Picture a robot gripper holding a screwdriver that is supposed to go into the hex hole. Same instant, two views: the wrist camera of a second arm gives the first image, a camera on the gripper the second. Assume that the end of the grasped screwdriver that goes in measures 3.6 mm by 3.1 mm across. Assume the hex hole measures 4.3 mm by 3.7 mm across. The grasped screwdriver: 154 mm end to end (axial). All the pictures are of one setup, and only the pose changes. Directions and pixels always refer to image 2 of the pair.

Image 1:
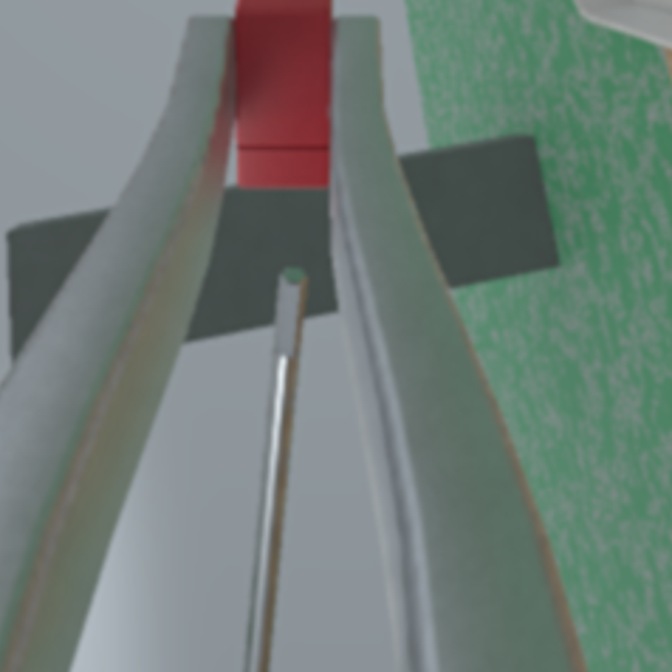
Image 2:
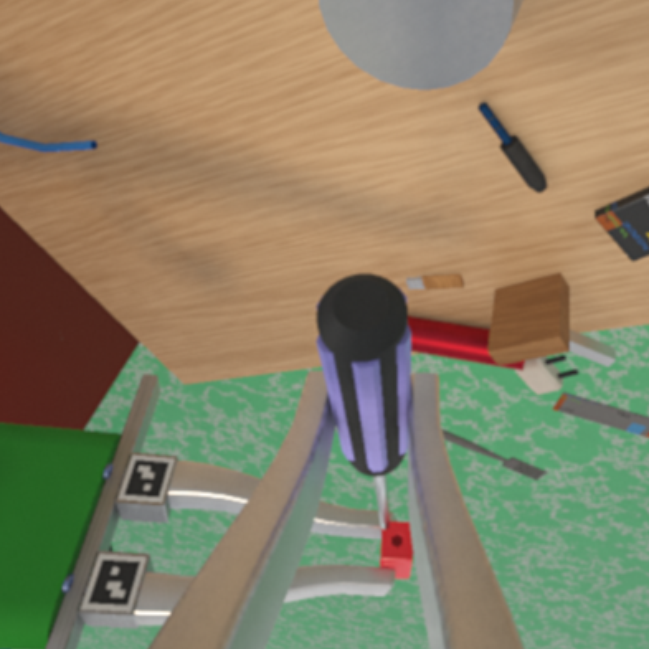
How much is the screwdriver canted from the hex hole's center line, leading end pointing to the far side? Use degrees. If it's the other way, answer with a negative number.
6
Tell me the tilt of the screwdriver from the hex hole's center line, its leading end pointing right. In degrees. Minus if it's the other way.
2
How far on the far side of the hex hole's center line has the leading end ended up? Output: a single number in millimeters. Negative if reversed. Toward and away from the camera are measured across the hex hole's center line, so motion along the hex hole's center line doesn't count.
1

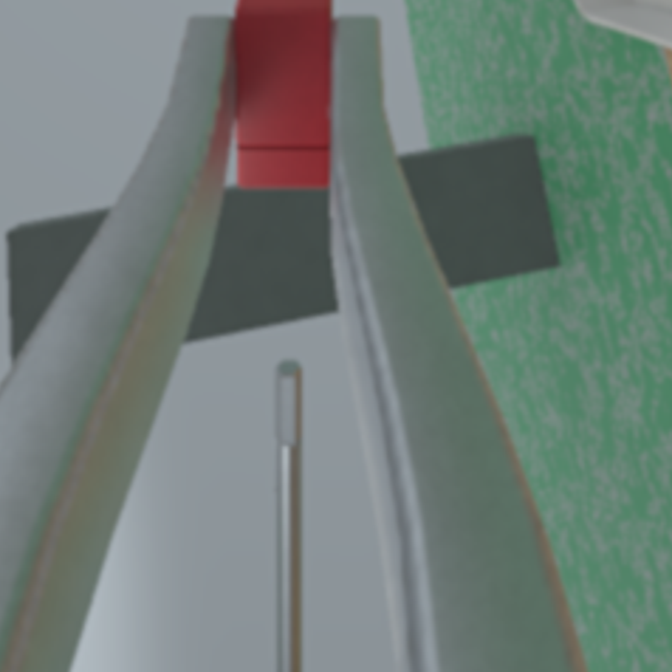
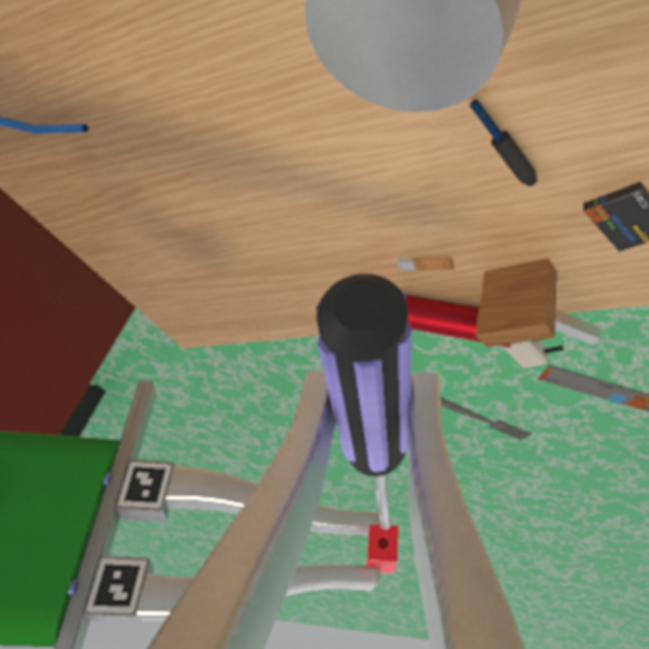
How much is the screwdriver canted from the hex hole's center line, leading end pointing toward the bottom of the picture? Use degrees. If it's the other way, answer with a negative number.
0
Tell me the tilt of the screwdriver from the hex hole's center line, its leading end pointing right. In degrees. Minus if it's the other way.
3
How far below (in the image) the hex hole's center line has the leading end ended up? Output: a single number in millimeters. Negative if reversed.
0

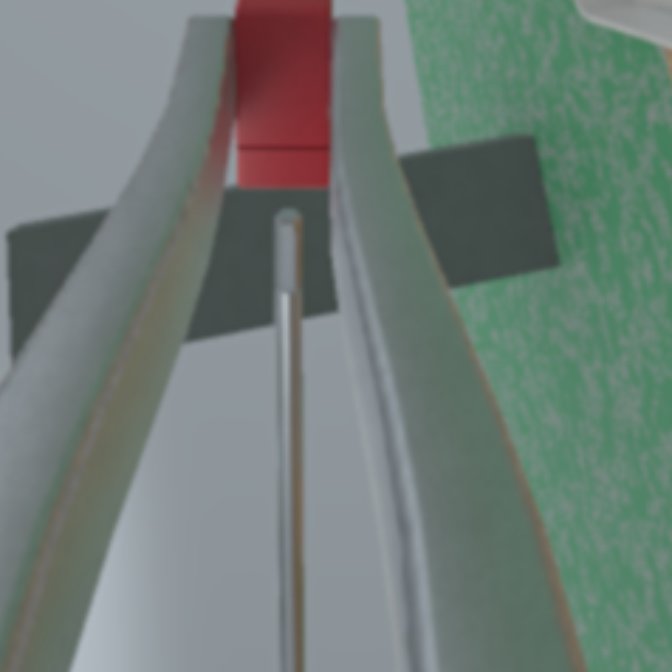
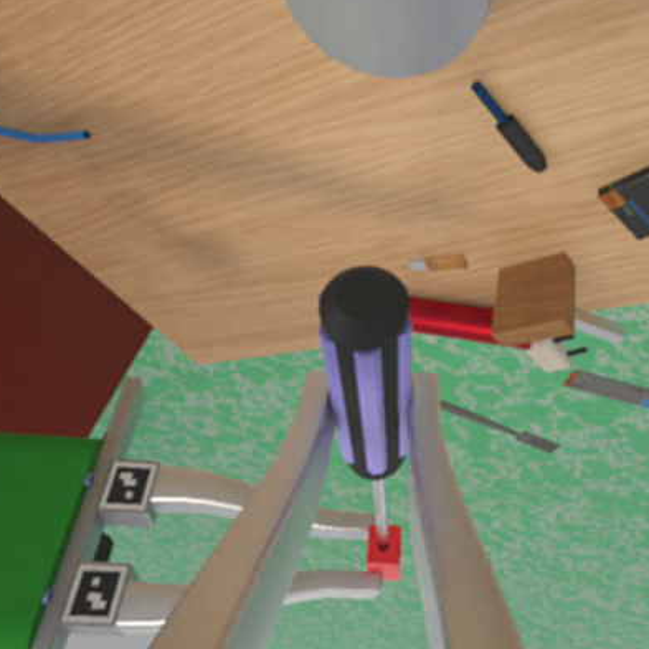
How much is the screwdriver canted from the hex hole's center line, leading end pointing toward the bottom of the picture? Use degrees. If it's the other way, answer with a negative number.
0
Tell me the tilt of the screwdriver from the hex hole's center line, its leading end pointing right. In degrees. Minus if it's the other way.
0
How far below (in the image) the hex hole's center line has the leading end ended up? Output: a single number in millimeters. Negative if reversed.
0

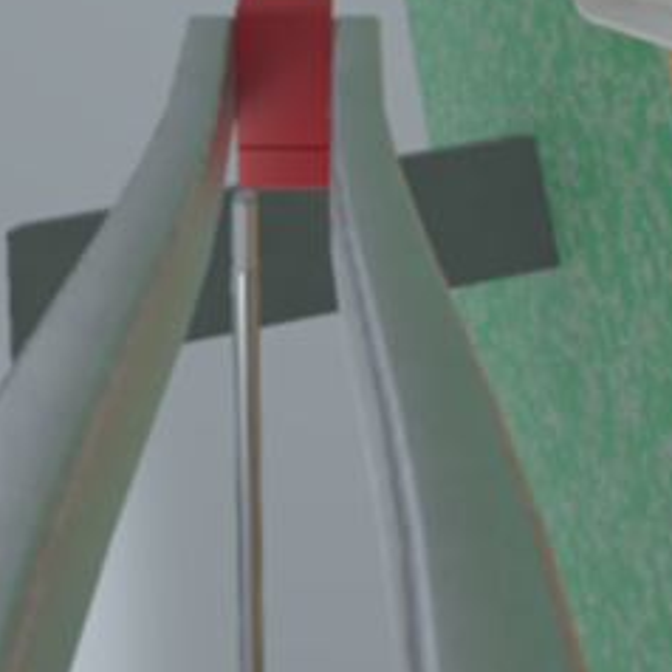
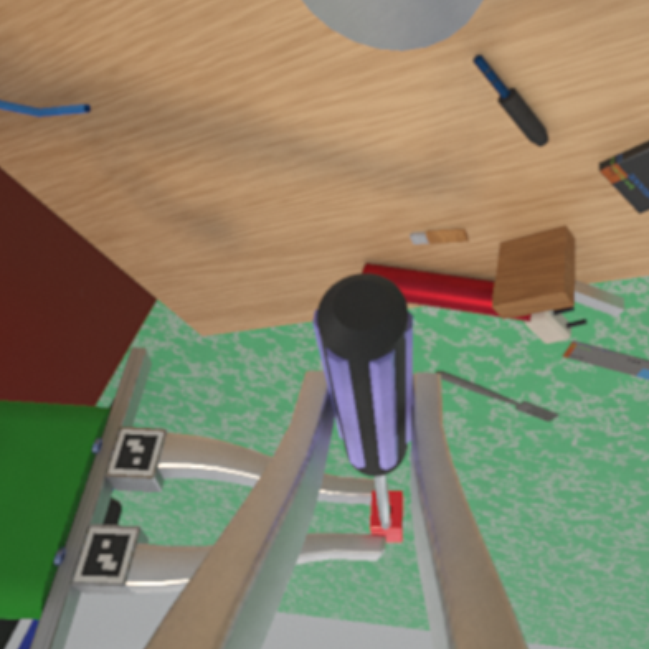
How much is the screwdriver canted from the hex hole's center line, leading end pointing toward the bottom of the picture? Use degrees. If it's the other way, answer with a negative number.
0
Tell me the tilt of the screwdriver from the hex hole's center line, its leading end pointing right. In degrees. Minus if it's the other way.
0
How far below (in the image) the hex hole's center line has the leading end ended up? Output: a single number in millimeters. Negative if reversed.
6
